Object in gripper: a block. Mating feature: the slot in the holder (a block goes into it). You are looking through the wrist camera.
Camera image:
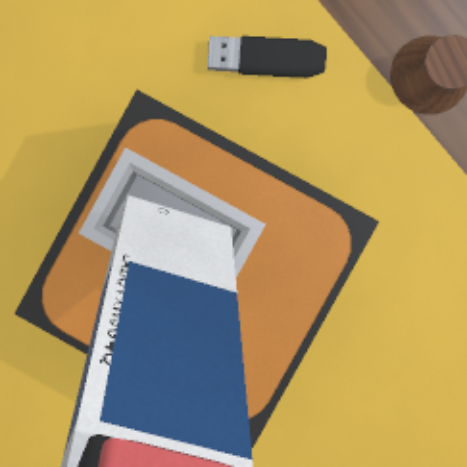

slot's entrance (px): [171, 228]
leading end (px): [173, 227]
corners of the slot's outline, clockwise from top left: [132, 170], [242, 231], [211, 287], [101, 226]
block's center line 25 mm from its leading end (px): [168, 296]
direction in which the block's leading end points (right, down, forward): [0.04, -0.52, 0.85]
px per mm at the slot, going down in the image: 4.0
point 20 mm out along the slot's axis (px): [168, 231]
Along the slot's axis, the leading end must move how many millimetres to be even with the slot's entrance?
Unclear when looking along the axis: roughly 3 to 18 mm. A look from the side would settle it.
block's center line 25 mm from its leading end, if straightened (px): [170, 230]
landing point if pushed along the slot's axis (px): [174, 226]
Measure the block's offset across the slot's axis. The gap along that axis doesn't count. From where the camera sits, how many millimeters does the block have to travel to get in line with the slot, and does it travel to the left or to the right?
0.8 mm, to the left
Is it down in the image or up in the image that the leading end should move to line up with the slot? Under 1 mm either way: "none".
none
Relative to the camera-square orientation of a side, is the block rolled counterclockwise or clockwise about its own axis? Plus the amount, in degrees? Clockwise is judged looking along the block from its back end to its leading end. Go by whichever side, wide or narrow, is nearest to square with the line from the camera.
15 deg clockwise
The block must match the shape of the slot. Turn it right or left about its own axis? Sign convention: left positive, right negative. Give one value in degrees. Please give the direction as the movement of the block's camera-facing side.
-9
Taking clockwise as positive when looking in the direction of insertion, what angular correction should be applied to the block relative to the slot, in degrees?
9°
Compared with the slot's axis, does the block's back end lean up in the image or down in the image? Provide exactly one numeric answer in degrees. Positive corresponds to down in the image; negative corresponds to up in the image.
31
